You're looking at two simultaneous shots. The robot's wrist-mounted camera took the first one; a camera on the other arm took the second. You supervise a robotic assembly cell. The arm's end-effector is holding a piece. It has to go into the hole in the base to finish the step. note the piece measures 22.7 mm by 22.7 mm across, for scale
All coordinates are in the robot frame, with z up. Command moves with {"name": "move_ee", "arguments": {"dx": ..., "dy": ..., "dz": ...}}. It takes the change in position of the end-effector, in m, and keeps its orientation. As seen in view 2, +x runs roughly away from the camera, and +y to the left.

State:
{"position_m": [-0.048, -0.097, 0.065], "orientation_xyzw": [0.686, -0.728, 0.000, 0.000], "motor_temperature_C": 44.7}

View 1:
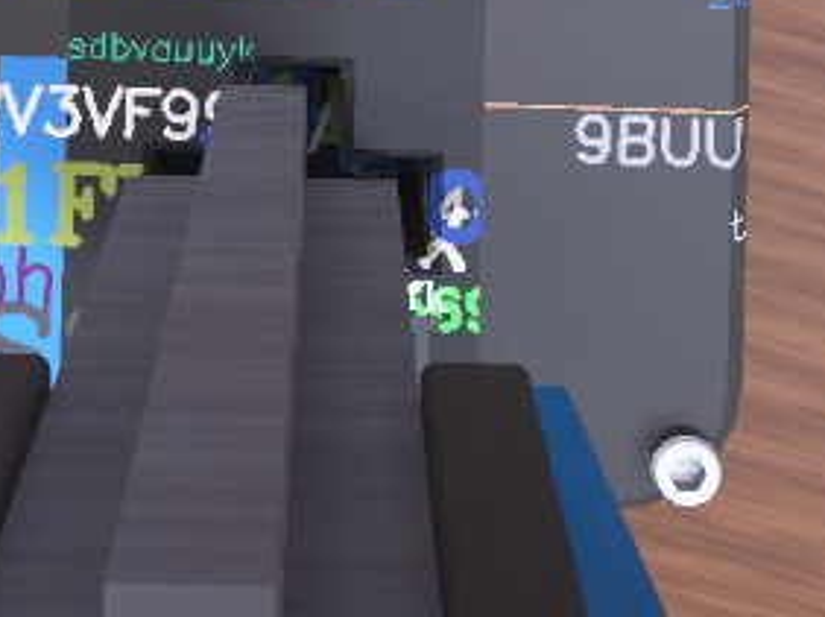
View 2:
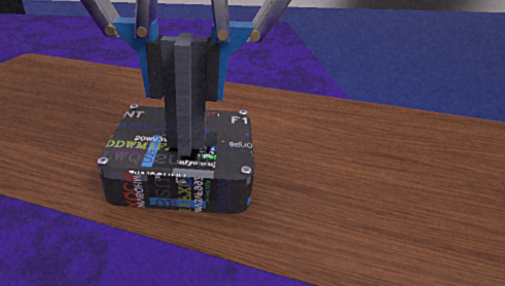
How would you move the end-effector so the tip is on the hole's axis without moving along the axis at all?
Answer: {"name": "move_ee", "arguments": {"dx": 0.000, "dy": -0.002, "dz": 0.000}}
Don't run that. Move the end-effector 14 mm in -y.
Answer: {"name": "move_ee", "arguments": {"dx": 0.000, "dy": -0.014, "dz": 0.000}}
